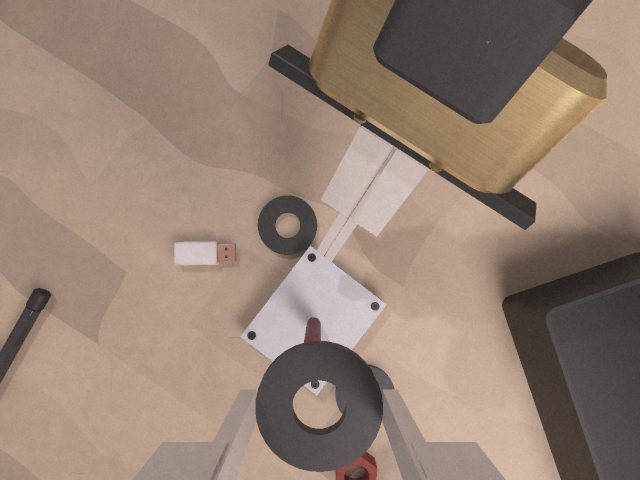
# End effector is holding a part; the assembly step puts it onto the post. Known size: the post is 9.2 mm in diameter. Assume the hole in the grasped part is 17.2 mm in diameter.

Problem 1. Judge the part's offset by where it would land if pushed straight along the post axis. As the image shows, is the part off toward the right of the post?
Yes

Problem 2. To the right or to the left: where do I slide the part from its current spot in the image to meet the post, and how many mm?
To the left, 3.5 mm
